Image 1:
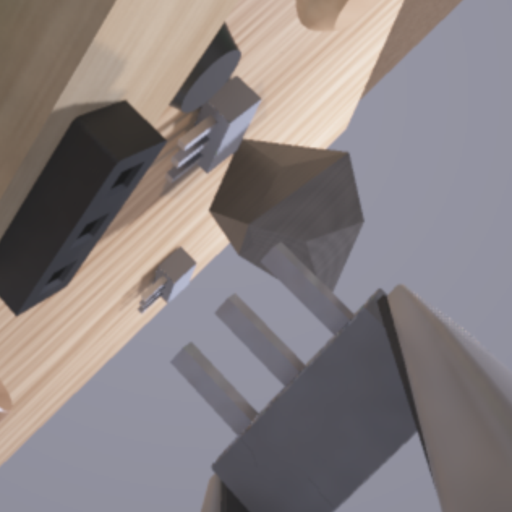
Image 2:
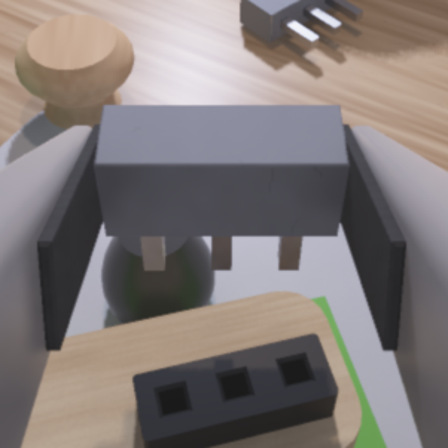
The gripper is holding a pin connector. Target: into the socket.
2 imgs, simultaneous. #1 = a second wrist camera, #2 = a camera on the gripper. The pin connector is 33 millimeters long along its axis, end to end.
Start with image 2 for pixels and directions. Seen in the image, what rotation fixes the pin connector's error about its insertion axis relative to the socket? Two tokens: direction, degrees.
anticlockwise 14

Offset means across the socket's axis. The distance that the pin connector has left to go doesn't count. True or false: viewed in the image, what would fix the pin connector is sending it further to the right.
True

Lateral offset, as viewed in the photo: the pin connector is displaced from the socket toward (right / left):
Left

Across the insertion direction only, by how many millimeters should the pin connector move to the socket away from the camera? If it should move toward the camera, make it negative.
-12 mm

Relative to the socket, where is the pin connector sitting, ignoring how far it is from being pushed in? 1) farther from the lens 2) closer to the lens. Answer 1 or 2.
1

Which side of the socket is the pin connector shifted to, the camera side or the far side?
The far side, 12 mm.
